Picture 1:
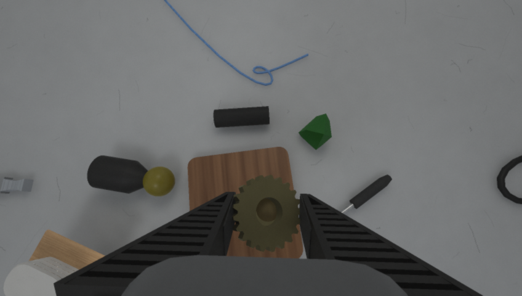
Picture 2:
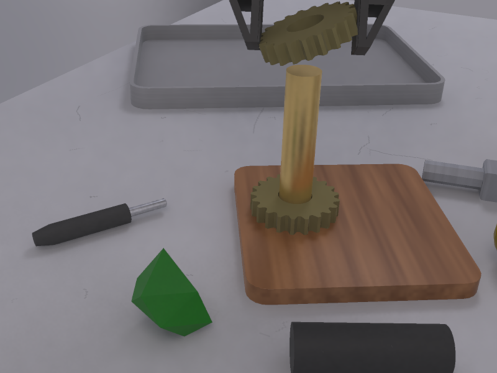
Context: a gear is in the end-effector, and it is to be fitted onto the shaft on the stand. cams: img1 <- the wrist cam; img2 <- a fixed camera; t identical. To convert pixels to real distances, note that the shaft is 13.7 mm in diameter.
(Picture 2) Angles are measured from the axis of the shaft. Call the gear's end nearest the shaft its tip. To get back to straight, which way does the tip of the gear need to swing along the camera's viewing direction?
Toward the camera
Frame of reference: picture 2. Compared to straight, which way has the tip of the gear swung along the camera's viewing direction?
Away from the camera
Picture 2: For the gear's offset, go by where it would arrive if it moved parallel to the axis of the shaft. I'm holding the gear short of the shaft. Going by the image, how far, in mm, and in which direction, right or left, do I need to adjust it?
2 mm, left
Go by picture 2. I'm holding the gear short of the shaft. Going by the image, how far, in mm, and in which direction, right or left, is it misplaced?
2 mm, right
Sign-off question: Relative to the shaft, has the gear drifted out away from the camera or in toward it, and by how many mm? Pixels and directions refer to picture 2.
Out away from the camera, 2 mm
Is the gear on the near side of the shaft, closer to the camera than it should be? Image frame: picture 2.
No
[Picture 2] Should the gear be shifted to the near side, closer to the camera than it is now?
Yes
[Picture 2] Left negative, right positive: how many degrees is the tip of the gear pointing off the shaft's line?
21°
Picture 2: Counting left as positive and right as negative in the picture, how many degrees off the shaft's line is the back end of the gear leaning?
21°
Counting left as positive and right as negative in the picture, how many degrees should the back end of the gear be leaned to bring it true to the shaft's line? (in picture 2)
-21°
